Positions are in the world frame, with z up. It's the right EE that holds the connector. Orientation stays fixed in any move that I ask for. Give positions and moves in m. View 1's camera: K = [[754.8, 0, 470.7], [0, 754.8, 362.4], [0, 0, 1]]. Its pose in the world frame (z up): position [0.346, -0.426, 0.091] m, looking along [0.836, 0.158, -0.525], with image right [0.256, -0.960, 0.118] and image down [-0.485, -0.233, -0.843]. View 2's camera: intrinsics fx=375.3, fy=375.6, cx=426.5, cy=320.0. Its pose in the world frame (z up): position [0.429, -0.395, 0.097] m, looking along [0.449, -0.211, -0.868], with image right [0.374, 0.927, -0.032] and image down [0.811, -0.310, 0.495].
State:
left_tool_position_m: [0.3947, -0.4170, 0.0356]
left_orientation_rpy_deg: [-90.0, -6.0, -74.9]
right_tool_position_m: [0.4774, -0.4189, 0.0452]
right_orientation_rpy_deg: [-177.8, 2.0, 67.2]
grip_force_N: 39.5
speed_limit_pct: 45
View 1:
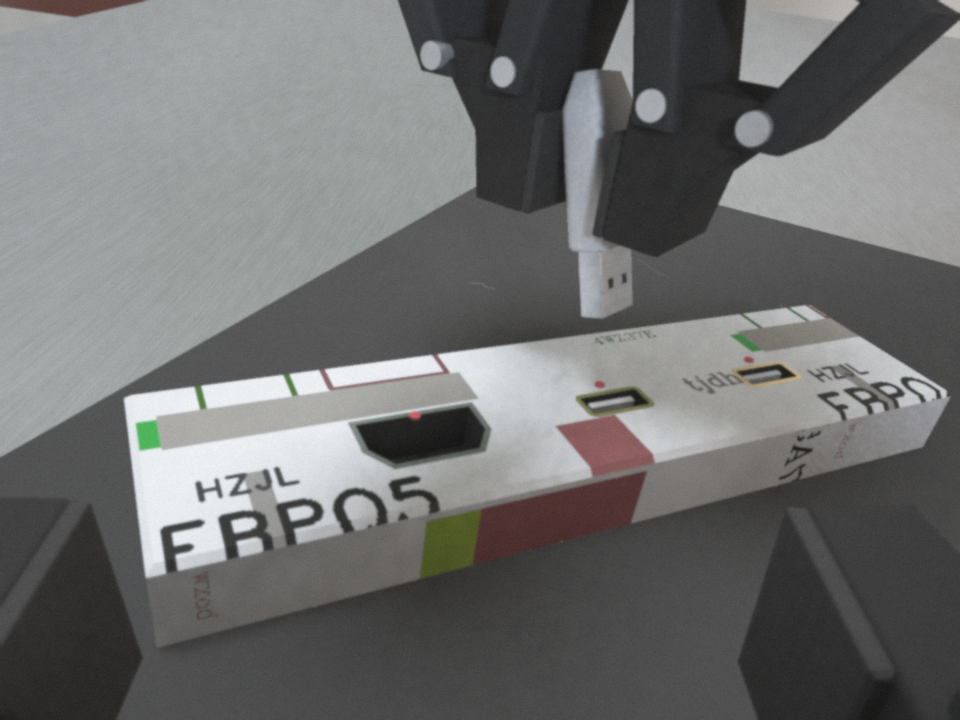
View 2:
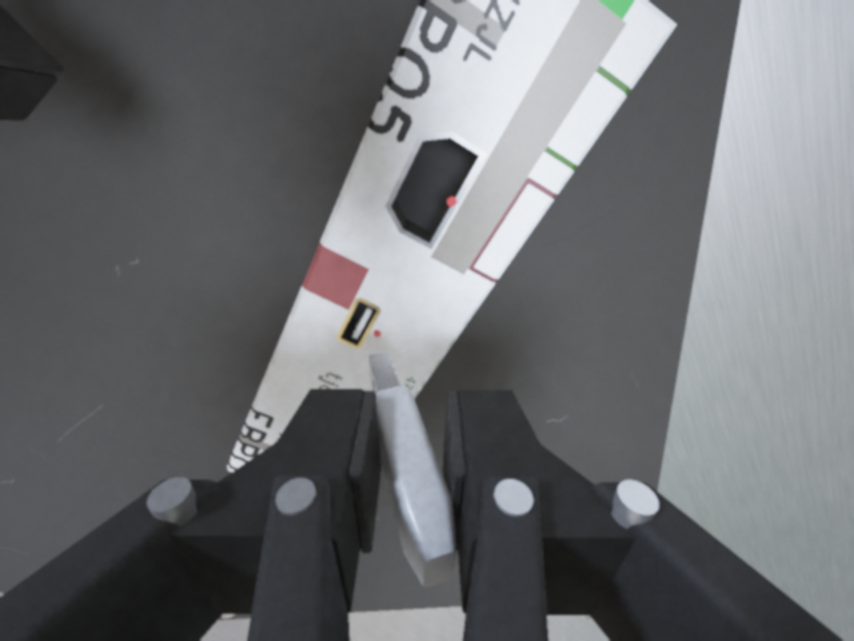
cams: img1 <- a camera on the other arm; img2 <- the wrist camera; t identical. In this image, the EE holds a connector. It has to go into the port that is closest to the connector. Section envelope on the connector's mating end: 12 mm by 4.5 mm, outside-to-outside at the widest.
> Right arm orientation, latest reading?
[-177.8, 2.0, 67.2]
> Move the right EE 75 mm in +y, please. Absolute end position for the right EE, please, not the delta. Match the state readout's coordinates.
[0.4774, -0.3439, 0.0452]
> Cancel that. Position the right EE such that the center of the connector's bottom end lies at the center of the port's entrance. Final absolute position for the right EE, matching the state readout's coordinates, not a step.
[0.4710, -0.4241, 0.0306]
